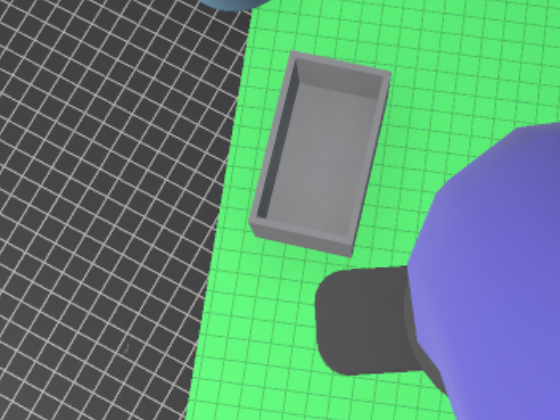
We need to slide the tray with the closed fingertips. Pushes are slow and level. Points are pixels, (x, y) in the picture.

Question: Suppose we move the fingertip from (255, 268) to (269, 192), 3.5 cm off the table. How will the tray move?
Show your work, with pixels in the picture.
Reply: In the picture, it goes mostly up.
The center of mass is at (321, 158). Projected to the push's height, it's at (321, 151).
The push's line passes left of the center of mass.
Pushing up, left of the center of mass, turns it clockwise.
Answer: It slides, and turns clockwise by about 10° (seen from above).
